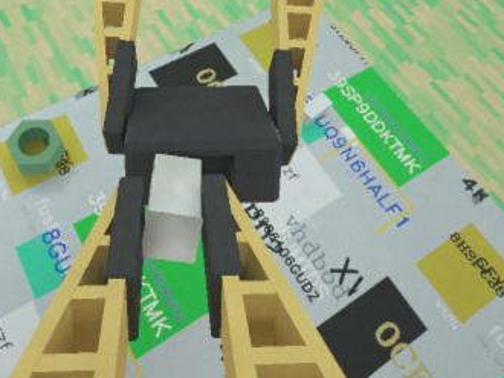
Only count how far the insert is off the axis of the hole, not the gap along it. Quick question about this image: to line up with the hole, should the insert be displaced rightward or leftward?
It should be displaced rightward.
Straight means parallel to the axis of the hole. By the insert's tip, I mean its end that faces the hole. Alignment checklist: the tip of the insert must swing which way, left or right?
left
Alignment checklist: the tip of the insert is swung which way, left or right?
right
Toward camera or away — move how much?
3.8 mm away from the camera.
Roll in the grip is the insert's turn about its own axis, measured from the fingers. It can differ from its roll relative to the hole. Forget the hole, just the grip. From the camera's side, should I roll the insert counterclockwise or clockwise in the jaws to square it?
counterclockwise
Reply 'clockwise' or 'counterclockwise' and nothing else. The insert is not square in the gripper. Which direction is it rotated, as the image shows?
clockwise
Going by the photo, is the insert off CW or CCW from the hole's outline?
It's off 9° CW.
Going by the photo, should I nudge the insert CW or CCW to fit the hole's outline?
Nudge it 9° CCW.
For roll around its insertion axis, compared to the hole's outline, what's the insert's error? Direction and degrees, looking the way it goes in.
Clockwise 9°
